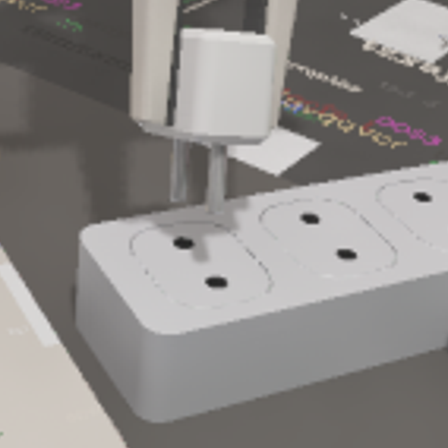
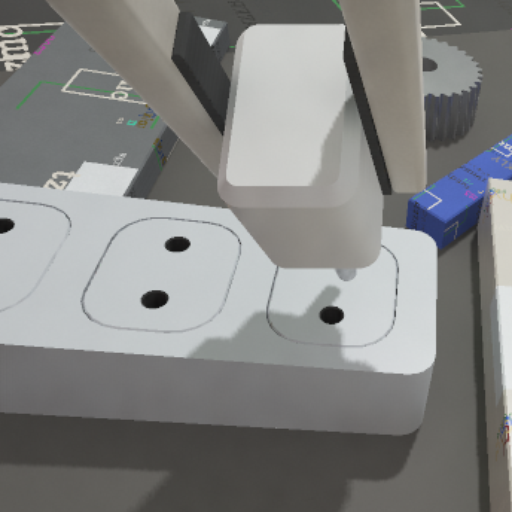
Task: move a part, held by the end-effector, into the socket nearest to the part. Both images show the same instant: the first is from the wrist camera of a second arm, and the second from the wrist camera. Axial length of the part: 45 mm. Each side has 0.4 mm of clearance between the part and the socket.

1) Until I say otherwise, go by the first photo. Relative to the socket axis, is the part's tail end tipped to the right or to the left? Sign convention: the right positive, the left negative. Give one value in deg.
-3

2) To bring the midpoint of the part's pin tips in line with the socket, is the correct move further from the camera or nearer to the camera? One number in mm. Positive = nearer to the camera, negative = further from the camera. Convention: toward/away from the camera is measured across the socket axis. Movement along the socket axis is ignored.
-1.7

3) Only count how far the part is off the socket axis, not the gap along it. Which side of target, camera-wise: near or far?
Near.

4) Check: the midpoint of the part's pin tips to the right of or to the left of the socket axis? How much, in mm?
left, 3.0 mm

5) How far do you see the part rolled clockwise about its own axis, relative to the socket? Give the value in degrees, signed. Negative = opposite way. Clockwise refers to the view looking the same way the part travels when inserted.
0

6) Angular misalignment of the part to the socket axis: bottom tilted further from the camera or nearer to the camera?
nearer

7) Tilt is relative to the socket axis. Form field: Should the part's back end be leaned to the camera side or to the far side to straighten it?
The back end should be leaned 24° to the camera side.
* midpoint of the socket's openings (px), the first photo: (199, 262)
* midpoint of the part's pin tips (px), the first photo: (195, 207)
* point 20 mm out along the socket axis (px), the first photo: (208, 197)
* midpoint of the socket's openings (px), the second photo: (336, 287)
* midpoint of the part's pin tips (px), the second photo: (350, 235)
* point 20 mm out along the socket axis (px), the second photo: (334, 225)
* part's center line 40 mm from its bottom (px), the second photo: (298, 120)
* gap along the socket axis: 17.7 mm
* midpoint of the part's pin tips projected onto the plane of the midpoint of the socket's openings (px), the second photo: (349, 288)
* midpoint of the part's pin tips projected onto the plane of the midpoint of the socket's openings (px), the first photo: (188, 264)

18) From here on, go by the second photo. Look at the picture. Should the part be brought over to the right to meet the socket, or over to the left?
left

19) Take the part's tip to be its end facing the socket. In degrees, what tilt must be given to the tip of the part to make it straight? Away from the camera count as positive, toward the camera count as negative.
-21°

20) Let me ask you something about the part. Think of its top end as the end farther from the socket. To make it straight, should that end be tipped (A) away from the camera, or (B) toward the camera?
A
